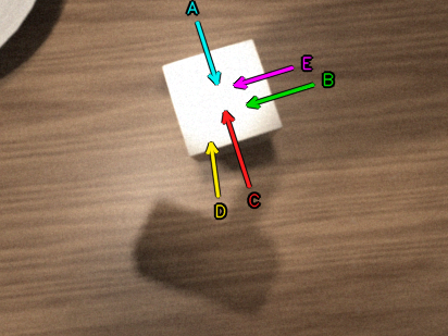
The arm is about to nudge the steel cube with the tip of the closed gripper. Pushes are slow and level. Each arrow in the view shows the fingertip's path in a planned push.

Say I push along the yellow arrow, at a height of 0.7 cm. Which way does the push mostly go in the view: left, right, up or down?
up

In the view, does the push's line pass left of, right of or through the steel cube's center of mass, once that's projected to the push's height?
Left of it

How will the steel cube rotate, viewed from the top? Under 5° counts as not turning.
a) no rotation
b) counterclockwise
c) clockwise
c
